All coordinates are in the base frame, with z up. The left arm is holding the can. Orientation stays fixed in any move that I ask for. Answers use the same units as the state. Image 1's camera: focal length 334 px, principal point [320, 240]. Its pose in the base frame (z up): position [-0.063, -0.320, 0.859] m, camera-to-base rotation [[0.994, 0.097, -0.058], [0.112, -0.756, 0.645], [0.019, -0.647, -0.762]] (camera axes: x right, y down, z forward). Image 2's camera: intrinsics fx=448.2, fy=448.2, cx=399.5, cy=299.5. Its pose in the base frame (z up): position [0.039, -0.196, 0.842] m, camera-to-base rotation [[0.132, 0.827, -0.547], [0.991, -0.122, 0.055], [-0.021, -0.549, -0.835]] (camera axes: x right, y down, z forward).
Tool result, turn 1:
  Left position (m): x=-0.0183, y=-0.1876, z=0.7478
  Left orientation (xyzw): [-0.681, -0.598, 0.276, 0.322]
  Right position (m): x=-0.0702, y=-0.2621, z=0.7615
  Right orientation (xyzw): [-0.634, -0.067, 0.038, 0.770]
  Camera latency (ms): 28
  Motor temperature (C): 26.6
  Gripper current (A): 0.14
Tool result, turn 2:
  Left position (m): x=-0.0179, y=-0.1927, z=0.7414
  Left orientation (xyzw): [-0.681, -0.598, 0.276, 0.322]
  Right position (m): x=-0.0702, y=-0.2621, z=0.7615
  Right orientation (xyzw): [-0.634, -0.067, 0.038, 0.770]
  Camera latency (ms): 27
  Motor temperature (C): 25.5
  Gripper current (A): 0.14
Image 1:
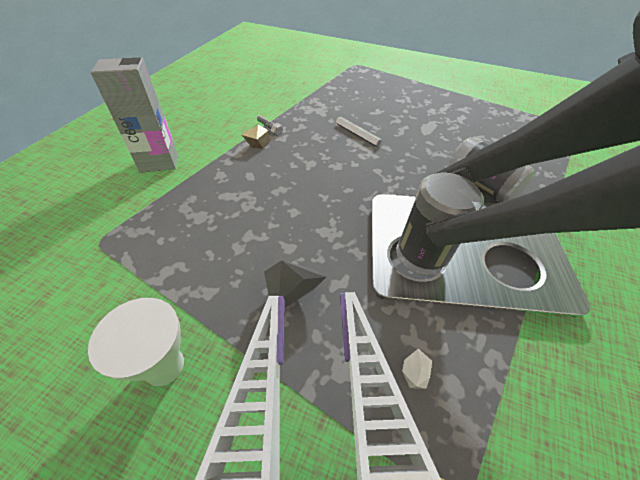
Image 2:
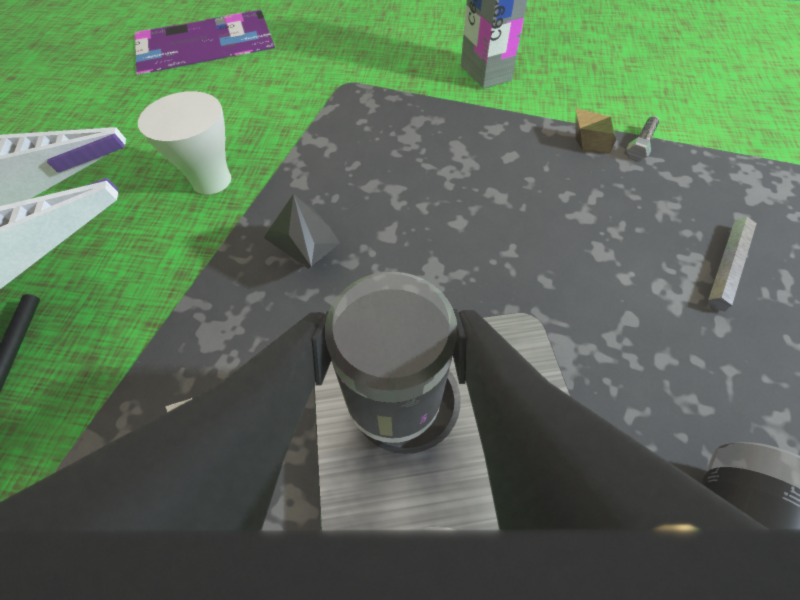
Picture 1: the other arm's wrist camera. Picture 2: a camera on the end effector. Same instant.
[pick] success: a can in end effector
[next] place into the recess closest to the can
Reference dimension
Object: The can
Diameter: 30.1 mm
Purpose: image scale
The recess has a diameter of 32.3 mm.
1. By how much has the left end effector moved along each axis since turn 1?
x=0.0004, y=-0.0051, z=-0.0064
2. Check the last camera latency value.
27 ms
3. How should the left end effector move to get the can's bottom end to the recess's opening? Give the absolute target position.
x=-0.0188, y=-0.1886, z=0.7359
